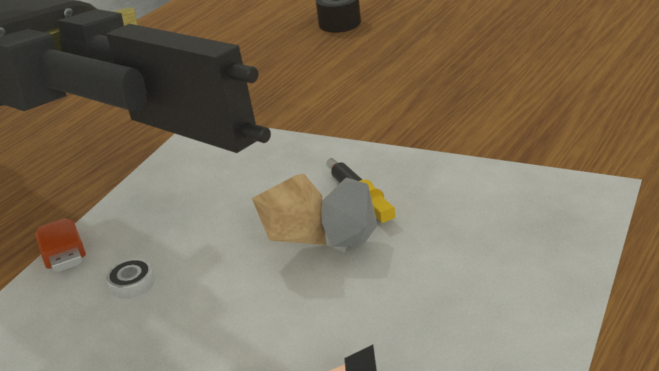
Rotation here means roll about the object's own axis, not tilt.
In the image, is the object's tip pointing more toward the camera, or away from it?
Toward
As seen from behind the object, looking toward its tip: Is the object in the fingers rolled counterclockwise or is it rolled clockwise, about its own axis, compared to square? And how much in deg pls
Clockwise, 5 degrees
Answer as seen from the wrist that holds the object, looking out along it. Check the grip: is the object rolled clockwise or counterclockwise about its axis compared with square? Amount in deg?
Clockwise, 5 degrees
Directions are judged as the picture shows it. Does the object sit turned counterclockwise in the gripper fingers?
Yes
